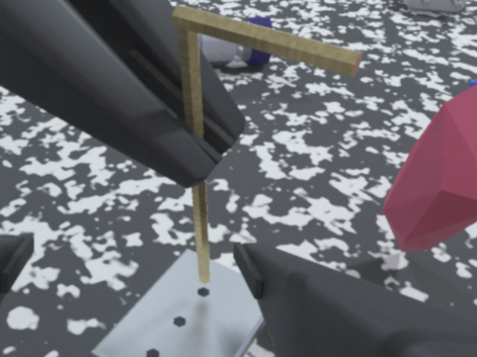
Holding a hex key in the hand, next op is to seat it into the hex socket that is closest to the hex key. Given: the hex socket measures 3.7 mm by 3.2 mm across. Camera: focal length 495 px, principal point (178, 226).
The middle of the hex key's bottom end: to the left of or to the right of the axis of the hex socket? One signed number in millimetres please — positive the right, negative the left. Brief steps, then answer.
Lower end at (204, 278), hex socket at (203, 292)
Gap along the axis ≈ 5.4 mm
Pushed straight in, it lands at (203, 292)
Its miss has a component of 0.2 px to the right
Scale that way ≈ 3.66 px/mm
Offset = 0.2 / 3.66 = 0.1 mm
Final answer: 0.1
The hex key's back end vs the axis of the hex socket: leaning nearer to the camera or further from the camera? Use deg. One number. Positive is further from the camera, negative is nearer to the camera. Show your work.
If it were straight, the hex key would be seen about 43° from end-on
It's seen about 31° from end-on
Its back end leans 43 - 31 = 12° nearer to the camera, so its lower end points further from the camera
Final answer: -12
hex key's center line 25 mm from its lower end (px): (200, 221)
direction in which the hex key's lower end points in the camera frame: [0.08, 0.61, 0.79]
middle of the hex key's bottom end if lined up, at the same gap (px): (204, 278)
